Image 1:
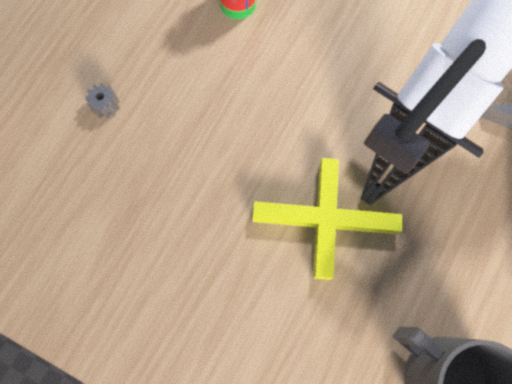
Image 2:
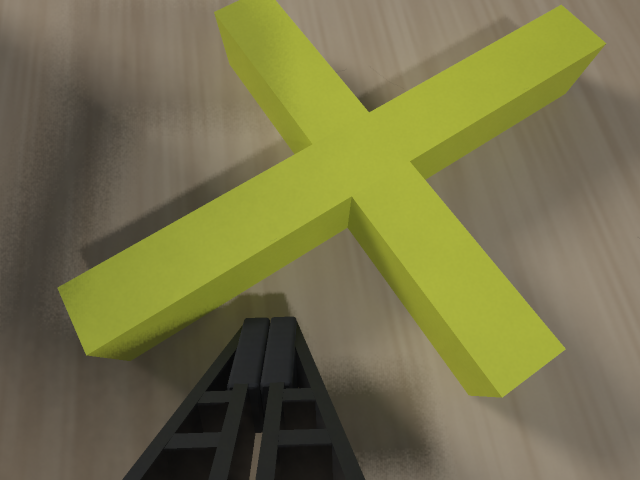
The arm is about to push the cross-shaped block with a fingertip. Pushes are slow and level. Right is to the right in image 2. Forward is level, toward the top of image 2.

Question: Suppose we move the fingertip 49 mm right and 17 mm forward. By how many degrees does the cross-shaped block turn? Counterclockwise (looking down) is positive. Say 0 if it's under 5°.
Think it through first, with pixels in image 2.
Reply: The push goes from [272, 339] to [471, 267].
In image 2, it goes mostly right.
The center of mass is at [357, 173]. Projected to the push's height, it's at [356, 180].
The push's line passes below the center of mass.
Pushing right, below the center of mass, turns it counterclockwise.
Answer: 20

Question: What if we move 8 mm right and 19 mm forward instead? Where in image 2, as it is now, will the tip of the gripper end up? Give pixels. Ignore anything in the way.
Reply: [306, 261]

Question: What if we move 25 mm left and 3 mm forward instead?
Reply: [167, 328]

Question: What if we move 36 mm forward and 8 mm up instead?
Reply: [274, 187]
